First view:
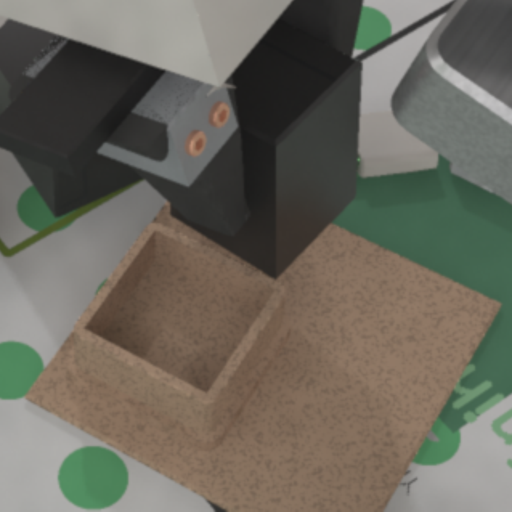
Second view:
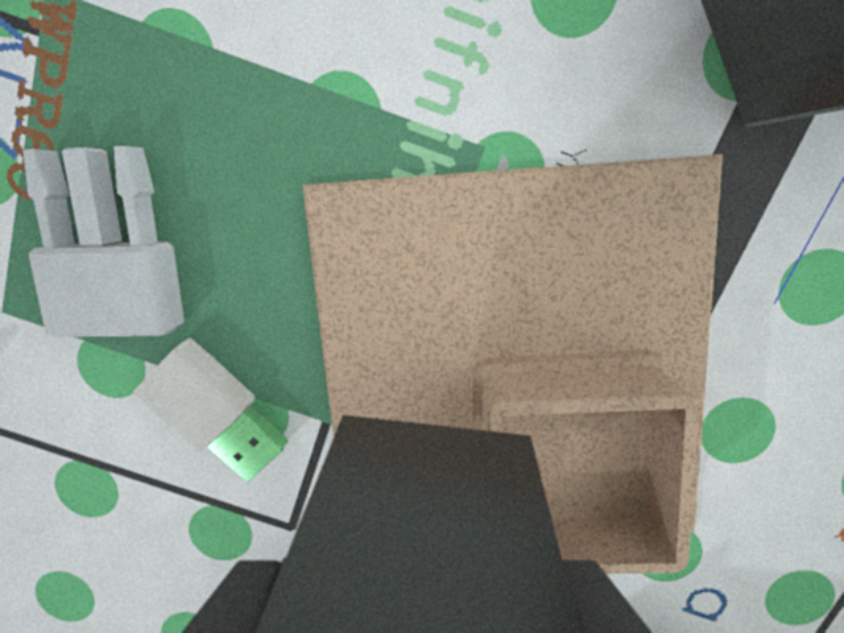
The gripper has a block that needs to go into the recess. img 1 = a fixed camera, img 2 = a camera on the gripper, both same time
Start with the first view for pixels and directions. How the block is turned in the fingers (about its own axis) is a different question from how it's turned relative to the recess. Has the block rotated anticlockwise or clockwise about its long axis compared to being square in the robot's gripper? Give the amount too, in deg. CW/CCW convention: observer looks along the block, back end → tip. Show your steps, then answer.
Across its tip, its midline runs from x=214, y=180 to x=313, y=238
Square in the fingers, that would run from x=211, y=183 to x=316, y=235
So it's rolled about 5° clockwise
Final answer: Clockwise, 5°
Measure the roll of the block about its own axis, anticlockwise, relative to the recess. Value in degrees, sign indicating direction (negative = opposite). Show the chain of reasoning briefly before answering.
Across its tip, its midline runs from x=214, y=180 to x=313, y=238
Matched to the recess, that would run from x=209, y=186 to x=318, y=232
So it's rolled about 9° clockwise
Final answer: -9
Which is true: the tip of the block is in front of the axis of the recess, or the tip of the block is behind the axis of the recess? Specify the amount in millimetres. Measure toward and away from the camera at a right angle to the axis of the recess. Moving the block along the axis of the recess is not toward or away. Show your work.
The first view: tip at x=262, y=209, recess at x=180, y=308
The second view: tip at x=427, y=497, recess at x=591, y=492
Let g be the gap along the axis, d the offset away from the first view's camera, and s the offset to the right in the first view
s ≈ 16.9 mm
In the first view it looks 23.6 mm out along the axis: 0.54 g + 0.84 d - 0.03 s = 23.6
In the second view it looks -25.1 mm across the axis (right is positive): -1.0 d - 0.05 s = -25.1
Solving: g = 6.9 mm, d = 24.3 mm
Final answer: Behind, 24.3 mm
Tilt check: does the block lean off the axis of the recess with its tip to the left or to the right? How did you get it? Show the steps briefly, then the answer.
Tip at x=262, y=209
30 mm back along its center line: x=262, y=121
If it were straight, that would be at x=271, y=128
The difference has a component of 9.1 px to the left
At about 4.68 px/mm, that's 9.1 / 4.68 = 1.9 mm
Its back end leans asin(1.9 / 30) = 4° that way, so its tip points to the right
Final answer: Right
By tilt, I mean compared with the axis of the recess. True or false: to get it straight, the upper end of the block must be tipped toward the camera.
True
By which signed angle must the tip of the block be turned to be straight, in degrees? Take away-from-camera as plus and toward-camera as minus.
+4°
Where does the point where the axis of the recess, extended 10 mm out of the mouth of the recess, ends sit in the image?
x=181, y=284
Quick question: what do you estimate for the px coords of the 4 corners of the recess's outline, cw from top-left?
x=155, y=229, x=275, y=289, x=206, y=393, x=83, y=328
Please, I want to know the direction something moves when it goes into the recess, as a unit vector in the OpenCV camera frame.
[0.06, 0.62, 0.78]
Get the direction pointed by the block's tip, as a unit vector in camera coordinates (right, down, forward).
[0.11, 0.68, 0.73]
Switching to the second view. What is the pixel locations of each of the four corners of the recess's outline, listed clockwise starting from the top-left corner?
x=501, y=416, x=686, y=408, x=676, y=563, x=506, y=567
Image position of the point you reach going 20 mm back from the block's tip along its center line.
x=420, y=601
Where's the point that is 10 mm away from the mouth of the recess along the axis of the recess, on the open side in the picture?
x=609, y=529
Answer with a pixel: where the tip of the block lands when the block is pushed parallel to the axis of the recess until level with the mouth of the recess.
x=428, y=474
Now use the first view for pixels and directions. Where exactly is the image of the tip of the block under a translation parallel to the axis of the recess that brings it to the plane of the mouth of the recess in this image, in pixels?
x=261, y=226
